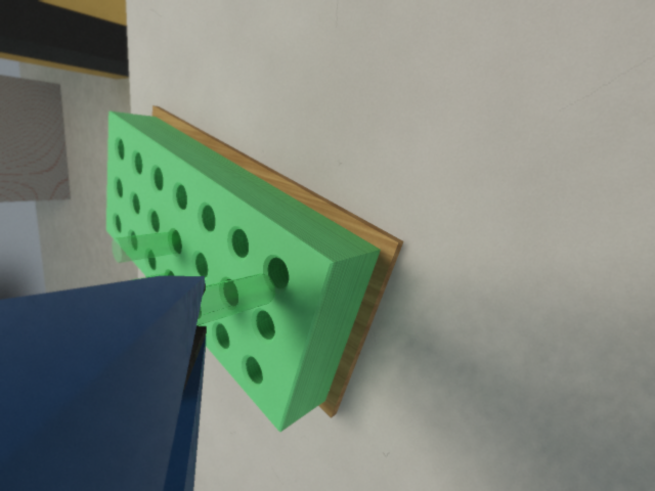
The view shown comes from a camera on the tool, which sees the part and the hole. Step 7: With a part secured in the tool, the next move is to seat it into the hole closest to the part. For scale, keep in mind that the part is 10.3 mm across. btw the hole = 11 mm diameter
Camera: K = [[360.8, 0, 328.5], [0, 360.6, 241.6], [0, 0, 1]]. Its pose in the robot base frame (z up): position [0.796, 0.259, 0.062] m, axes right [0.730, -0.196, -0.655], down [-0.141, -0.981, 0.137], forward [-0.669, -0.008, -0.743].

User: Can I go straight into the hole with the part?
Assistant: Not yet. Tilt the part's tail end 2° away from the viewer, pivoting on its tip. Move the part 3.7 mm toward the top of the picture and 2.1 mm toward the viewer. Then guide it straight in.
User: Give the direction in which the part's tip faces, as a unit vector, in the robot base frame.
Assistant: [-0.04, -0.02, -1.00]
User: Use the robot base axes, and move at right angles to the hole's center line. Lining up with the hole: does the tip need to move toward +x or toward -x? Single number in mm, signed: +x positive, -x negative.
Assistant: 1.7
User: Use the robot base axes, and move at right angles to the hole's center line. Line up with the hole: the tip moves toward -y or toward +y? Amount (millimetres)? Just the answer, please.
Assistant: +y, 3.9 mm
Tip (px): [265, 288]
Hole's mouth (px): [275, 274]
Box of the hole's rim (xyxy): [265, 258, 286, 289]
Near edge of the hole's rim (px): [285, 271]
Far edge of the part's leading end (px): [257, 290]
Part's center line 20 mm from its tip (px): [213, 302]
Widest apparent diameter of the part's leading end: 28 px
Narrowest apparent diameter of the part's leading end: 18 px
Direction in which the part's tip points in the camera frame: [0.63, -0.11, 0.77]
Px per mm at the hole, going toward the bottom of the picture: 3.0
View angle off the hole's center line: 51°
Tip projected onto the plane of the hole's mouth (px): [274, 285]
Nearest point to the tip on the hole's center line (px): [266, 276]
